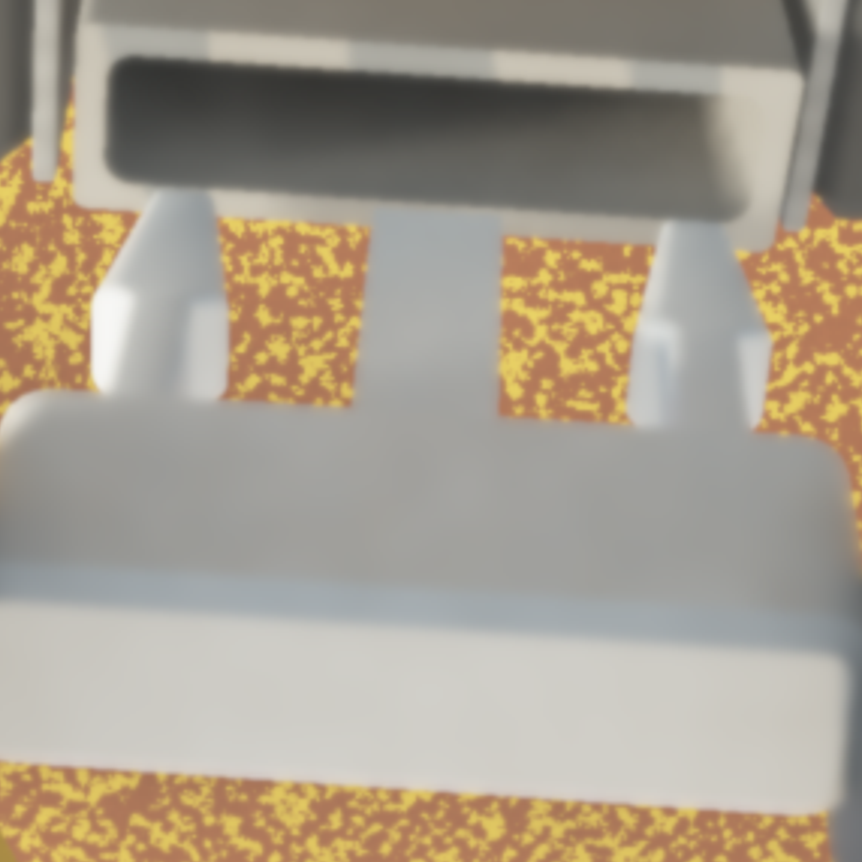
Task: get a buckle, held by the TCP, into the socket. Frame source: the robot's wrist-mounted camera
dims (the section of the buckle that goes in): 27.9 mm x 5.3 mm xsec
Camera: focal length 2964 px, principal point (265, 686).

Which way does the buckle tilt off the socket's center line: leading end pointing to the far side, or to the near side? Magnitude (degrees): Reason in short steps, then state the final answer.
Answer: If it were straight, the buckle would be seen about 30° from end-on
It's seen about 26° from end-on
Its back end leans 30 - 26 = 4° to the near side, so its leading end points to the far side
Answer: 4° to the far side

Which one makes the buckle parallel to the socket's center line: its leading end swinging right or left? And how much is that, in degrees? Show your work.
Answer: Leading end at (434, 262)
30 mm back along its center line: (410, 626)
If it were straight, that would be at (451, 678)
The difference has a component of 38.3 px left
At about 27.89 px/mm, that's 38.3 / 27.89 = 1.4 mm
Its back end leans asin(1.4 / 30) = 3° that way, so its leading end points right
Answer: 3° left

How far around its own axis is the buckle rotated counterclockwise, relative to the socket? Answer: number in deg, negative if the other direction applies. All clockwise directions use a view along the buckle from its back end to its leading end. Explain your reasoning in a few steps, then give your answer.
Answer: Across its leading end, its midline runs from (151, 245) to (720, 279)
Matched to the socket, that would run from (151, 235) to (719, 288)
So it's rolled about 2° counterclockwise
Answer: 2

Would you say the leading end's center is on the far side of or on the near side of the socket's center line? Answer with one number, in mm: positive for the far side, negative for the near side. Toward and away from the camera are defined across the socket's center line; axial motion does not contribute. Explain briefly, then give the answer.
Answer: Leading end at (434, 262), socket at (432, 140)
Gap along the axis ≈ 3.2 mm
Pushed straight in, it lands at (433, 226)
Its miss has a component of 85.6 px to the far side
Scale that way ≈ 20.05 px/mm
Offset = 85.6 / 20.05 = 4.3 mm
Answer: 4.3

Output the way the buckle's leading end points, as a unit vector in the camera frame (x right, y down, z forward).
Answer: [0.08, -0.55, 0.83]

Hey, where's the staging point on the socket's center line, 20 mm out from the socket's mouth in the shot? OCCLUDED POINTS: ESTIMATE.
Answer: (442, 382)

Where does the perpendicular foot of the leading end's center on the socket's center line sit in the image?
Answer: (433, 175)

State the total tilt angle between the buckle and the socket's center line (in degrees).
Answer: 5
